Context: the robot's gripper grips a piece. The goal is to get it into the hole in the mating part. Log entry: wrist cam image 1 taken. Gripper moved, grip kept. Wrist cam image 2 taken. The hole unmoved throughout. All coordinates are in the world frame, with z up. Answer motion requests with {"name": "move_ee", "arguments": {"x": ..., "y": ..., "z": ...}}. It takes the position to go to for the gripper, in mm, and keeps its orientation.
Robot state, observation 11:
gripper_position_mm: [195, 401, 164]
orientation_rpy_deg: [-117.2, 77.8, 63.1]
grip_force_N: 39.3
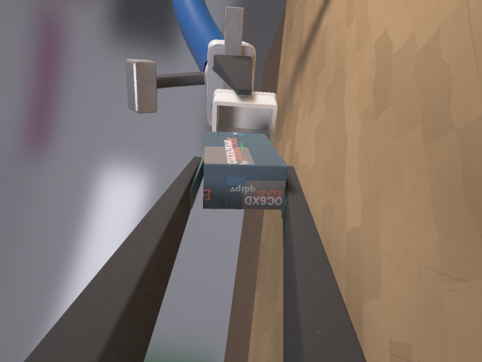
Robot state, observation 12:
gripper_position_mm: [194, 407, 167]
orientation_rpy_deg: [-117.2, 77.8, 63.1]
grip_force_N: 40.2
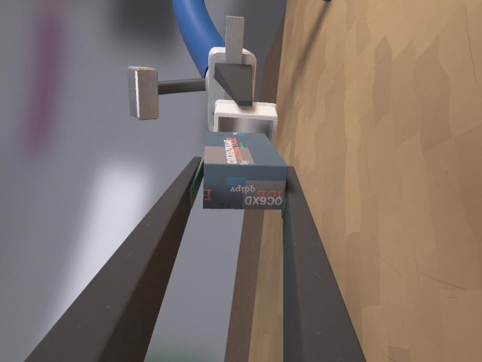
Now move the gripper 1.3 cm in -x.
{"name": "move_ee", "arguments": {"x": 181, "y": 407, "z": 167}}
